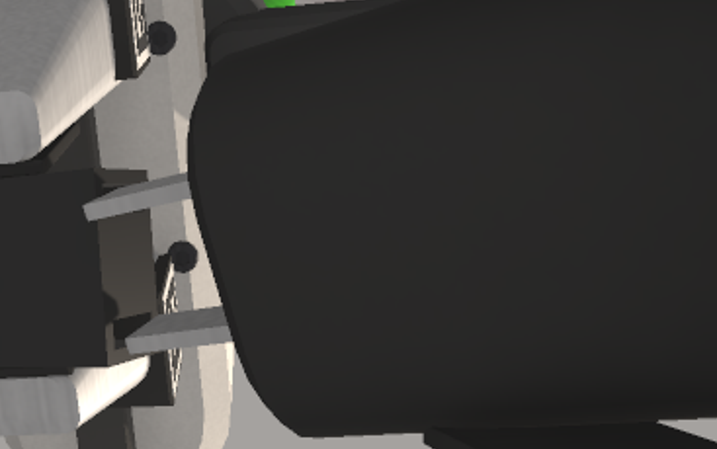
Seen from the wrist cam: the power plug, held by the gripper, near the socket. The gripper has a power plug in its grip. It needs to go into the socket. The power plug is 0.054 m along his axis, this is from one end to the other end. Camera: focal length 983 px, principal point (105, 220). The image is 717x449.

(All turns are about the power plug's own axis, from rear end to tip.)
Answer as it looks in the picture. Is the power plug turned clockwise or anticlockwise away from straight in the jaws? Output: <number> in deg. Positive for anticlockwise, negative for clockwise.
14
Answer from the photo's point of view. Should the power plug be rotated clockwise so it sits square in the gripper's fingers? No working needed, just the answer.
yes
